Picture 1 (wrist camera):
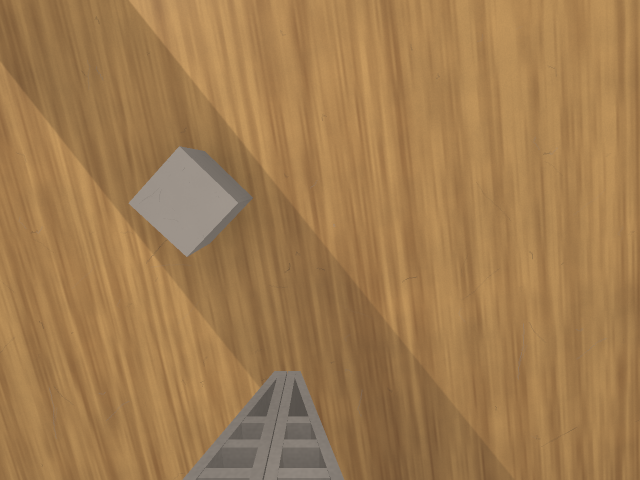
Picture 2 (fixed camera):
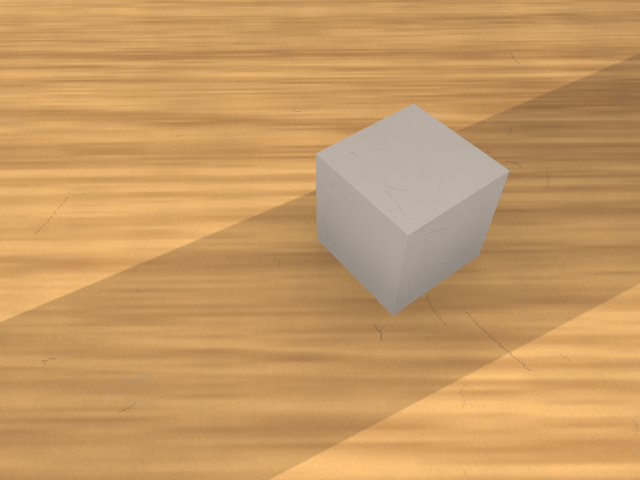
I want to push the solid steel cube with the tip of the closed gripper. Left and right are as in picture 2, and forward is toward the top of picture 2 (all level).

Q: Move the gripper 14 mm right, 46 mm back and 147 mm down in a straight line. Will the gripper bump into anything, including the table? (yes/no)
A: no
